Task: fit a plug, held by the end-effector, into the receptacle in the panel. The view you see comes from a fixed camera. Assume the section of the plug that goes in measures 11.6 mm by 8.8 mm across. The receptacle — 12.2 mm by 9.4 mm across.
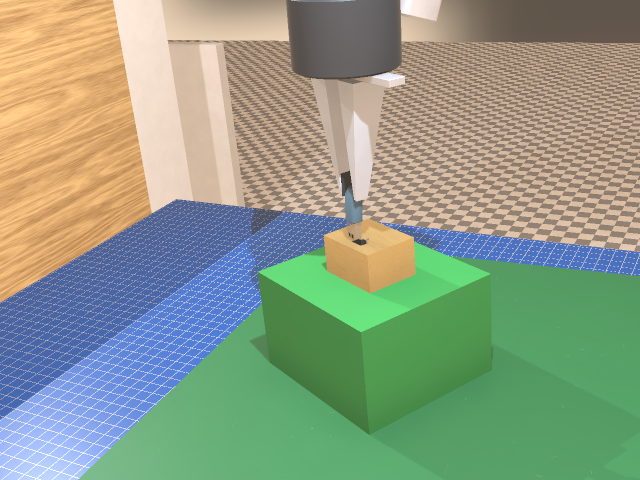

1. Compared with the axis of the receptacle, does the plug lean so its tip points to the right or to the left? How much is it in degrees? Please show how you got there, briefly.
Tip at (354, 237)
30 mm back along its center line: (353, 203)
If it were straight, that would be at (351, 203)
The difference has a component of 2.1 px to the right
At about 1.24 px/mm, that's 2.1 / 1.24 = 1.7 mm
Its top leans asin(1.7 / 30) = 3° that way, so its tip points to the left
Final answer: 3° left
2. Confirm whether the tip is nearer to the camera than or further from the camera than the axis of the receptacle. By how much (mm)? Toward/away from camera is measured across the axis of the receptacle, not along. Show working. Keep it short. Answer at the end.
Tip at (354, 237), receptacle at (359, 242)
Gap along the axis ≈ 2.5 mm
Pushed straight in, it lands at (354, 239)
Its miss has a component of 2.9 px further from the camera
Scale that way ≈ 0.49 px/mm
Offset = 2.9 / 0.49 = 5.9 mm
Final answer: 5.9 mm further
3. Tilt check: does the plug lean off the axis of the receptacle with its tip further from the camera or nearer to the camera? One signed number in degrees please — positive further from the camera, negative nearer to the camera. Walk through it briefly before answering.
If it were straight, the plug would be seen about 67° from end-on
It's seen about 67° from end-on
Its top leans 67 - 67 = 0°
Final answer: 0
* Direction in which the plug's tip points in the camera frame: [0.03, 0.92, 0.40]
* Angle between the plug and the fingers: 2°
